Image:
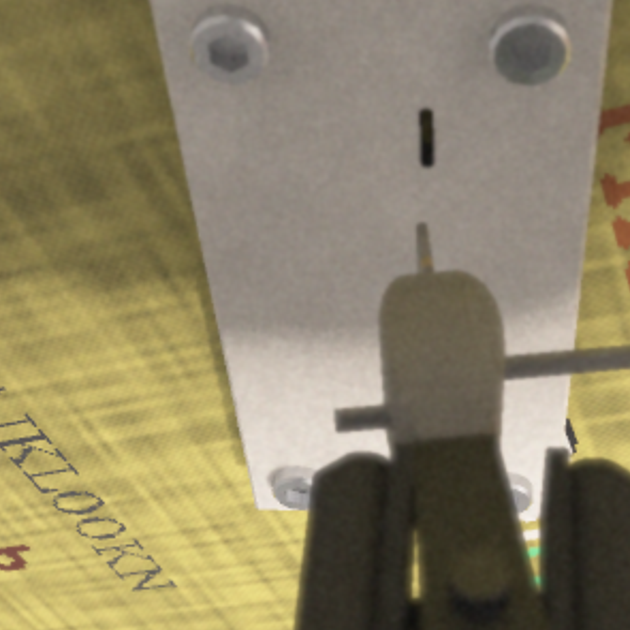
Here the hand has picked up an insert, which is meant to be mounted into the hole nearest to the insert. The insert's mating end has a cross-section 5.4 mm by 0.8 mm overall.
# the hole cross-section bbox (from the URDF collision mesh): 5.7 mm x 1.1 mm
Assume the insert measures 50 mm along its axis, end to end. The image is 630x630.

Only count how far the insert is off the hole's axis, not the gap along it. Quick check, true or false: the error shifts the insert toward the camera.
False
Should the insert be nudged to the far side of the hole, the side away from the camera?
No
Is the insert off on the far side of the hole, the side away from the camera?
Yes
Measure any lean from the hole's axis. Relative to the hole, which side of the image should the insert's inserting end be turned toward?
Right
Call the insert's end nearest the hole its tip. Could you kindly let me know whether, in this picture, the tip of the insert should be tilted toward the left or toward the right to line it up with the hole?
The tip should be tilted toward the right.
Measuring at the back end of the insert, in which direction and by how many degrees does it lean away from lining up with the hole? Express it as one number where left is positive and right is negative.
-9°
